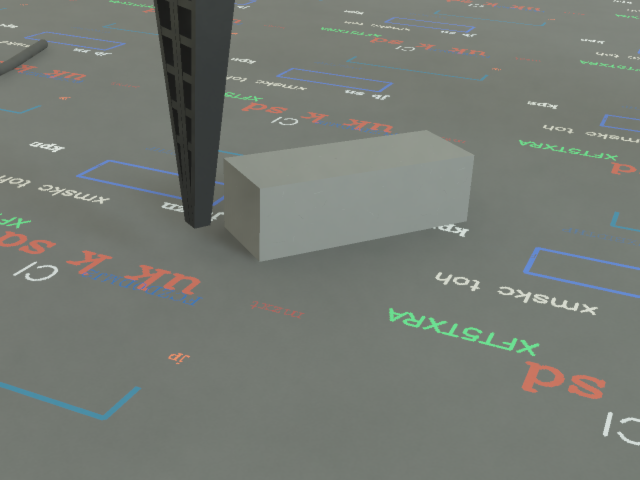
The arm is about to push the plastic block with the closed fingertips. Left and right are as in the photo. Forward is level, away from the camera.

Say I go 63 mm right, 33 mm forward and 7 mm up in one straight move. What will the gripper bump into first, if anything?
The plastic block
